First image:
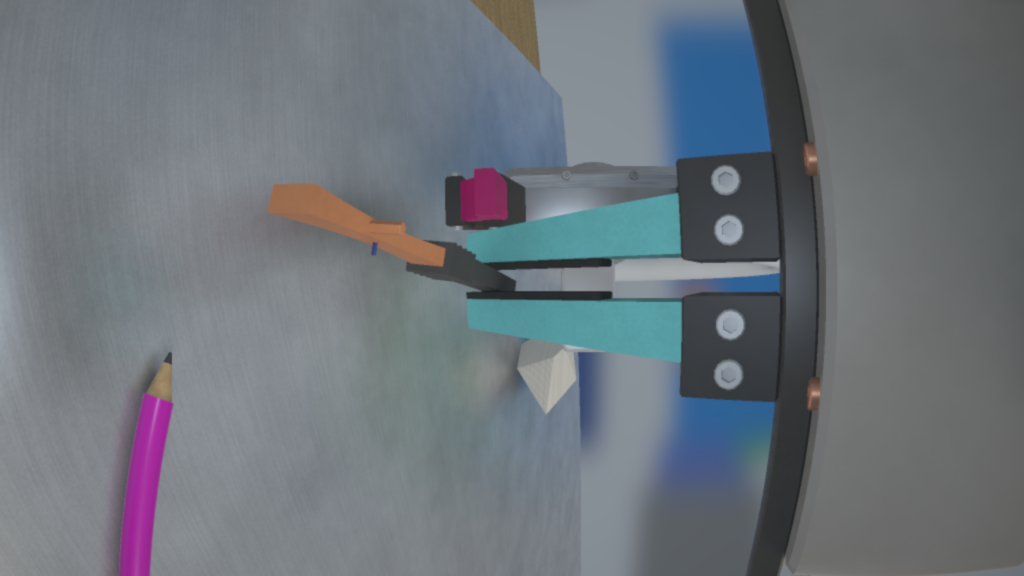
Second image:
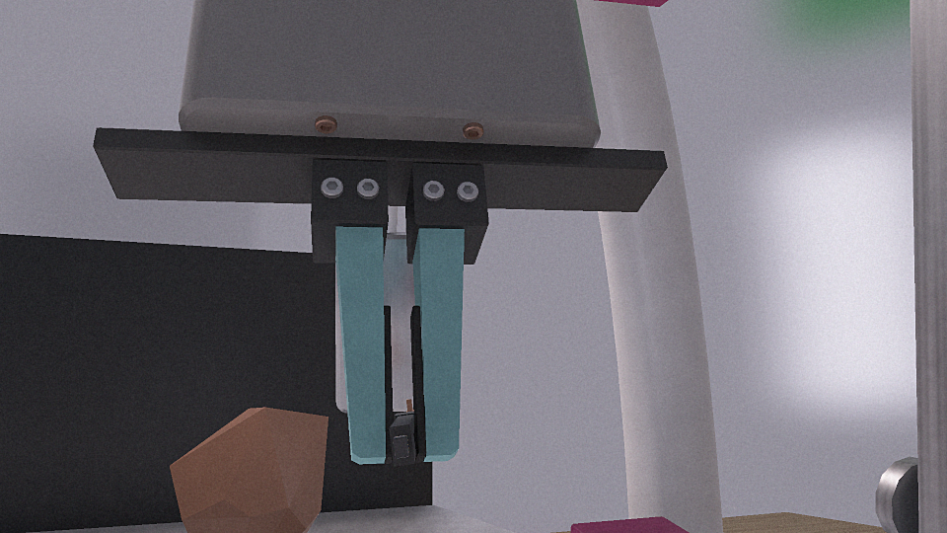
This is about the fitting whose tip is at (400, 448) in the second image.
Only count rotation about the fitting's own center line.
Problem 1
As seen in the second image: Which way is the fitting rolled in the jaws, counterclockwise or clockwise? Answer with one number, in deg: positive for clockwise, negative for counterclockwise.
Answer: -7.1

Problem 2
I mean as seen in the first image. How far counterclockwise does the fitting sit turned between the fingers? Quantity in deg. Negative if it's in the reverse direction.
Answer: -7.1
